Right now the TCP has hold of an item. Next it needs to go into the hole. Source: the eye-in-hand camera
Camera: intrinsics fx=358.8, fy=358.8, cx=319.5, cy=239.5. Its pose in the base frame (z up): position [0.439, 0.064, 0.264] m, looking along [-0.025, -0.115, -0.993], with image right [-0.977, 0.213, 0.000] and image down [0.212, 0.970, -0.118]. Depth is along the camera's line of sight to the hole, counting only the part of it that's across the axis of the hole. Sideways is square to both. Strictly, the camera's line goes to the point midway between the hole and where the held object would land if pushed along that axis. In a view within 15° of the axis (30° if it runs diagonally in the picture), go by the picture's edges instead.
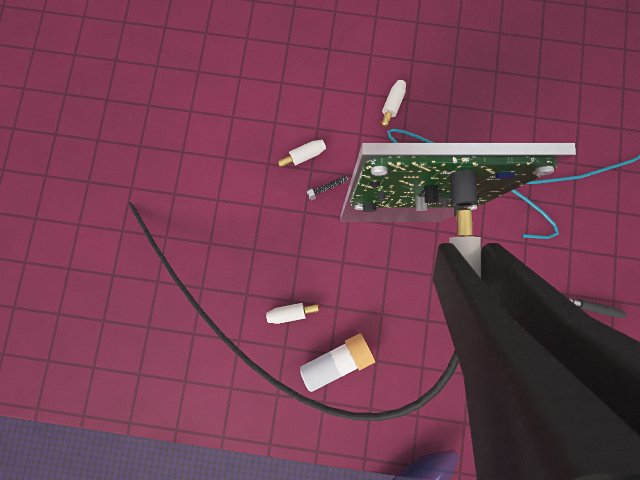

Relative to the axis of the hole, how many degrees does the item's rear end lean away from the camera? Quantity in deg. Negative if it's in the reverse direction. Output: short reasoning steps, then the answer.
If it were straight, the item would be seen about 79° from end-on
It's seen about 83° from end-on
Its rear end leans 83 - 79 = 4° further from the camera, so its tip points nearer to the camera
So: 4
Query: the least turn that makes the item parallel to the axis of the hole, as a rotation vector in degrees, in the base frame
[4, -1, 0]
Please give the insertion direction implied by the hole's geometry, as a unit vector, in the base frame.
[-0.21, -0.98, 0.00]
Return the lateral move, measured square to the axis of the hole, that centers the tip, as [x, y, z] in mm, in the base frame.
[-0.1, 0.0, 0.0]
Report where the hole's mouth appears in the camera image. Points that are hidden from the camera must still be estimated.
(464, 204)
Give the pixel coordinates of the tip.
(464, 208)
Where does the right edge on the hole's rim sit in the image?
(472, 203)
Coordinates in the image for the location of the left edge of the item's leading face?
(458, 209)
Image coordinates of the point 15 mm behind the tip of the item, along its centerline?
(464, 247)
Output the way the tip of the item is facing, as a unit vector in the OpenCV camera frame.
[0.00, -1.00, 0.05]
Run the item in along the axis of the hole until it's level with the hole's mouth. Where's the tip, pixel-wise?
(464, 204)
